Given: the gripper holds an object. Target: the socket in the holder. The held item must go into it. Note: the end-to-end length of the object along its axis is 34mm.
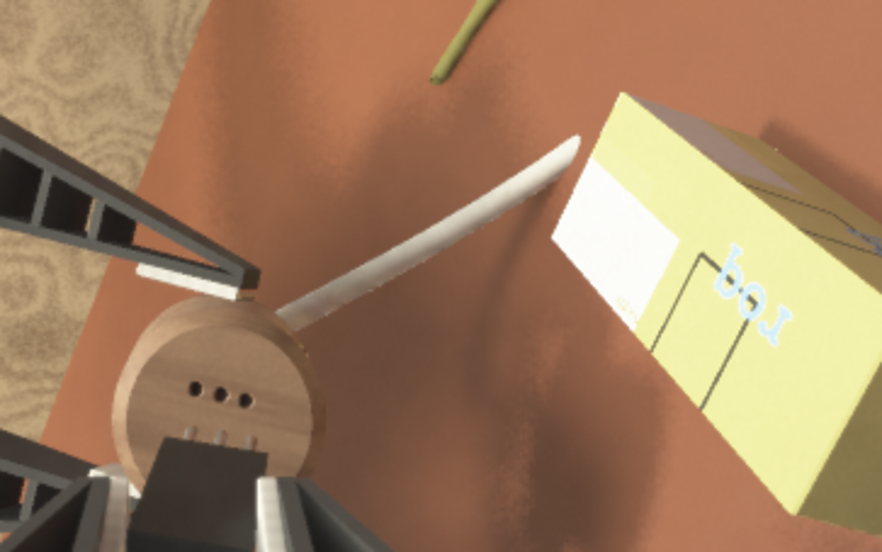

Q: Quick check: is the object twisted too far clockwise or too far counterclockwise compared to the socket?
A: counterclockwise
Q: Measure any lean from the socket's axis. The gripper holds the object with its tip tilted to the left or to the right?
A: The tip is tilted to the right.
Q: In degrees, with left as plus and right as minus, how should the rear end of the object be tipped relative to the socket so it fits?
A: -6°
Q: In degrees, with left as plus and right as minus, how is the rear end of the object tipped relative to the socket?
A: +6°
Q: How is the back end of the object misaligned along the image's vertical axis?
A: Tilted down
